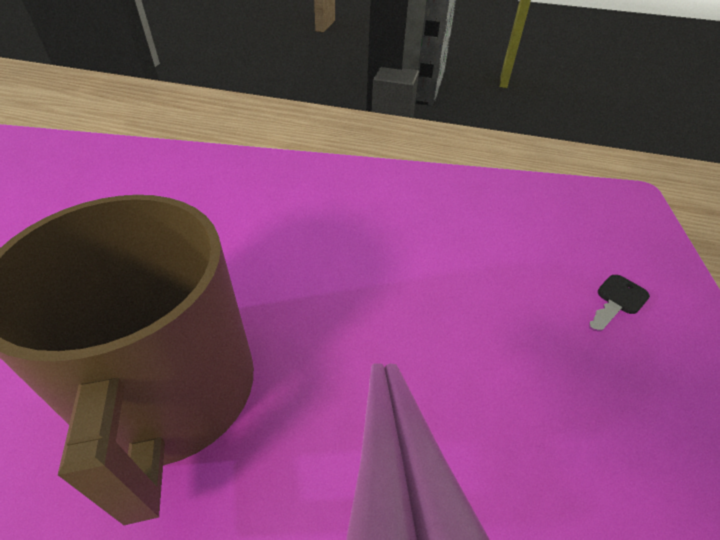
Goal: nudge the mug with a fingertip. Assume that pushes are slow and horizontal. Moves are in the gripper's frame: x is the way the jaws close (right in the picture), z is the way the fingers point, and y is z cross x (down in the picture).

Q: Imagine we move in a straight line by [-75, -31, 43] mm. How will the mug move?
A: It slides, and turns counterclockwise by about 15° (seen from above).
